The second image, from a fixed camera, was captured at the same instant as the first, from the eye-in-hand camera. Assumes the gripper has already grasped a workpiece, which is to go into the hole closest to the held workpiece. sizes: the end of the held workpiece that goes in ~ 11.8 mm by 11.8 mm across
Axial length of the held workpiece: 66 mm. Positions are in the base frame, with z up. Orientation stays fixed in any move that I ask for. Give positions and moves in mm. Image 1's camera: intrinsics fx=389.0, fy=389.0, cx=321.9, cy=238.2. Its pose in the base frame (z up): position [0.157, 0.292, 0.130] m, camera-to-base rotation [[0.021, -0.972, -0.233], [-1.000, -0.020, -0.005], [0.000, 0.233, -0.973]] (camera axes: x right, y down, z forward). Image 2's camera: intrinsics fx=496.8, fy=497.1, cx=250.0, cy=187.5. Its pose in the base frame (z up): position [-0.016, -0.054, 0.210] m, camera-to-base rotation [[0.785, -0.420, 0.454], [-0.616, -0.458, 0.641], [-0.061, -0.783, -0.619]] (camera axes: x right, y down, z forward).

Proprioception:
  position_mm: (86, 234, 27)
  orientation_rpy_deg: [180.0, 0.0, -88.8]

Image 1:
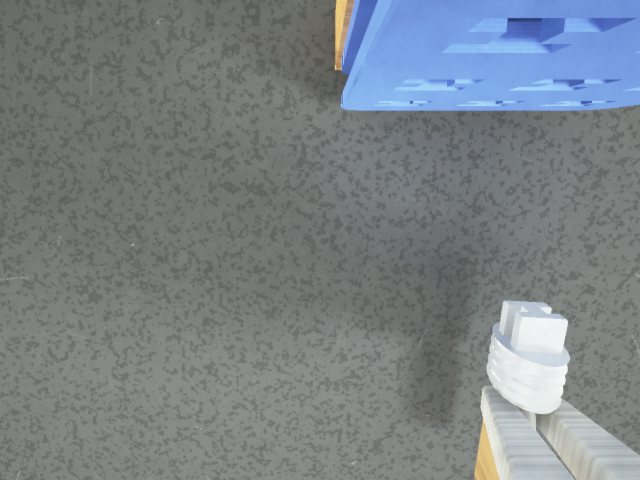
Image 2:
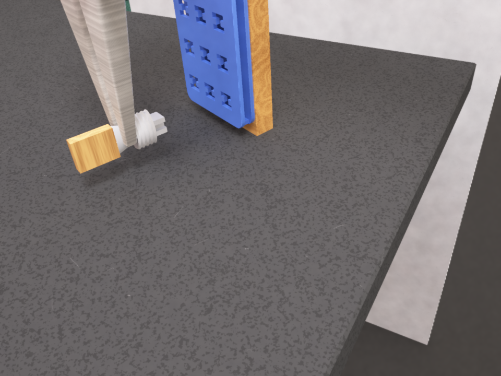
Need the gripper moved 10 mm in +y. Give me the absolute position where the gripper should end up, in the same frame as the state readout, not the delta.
(86, 244, 27)
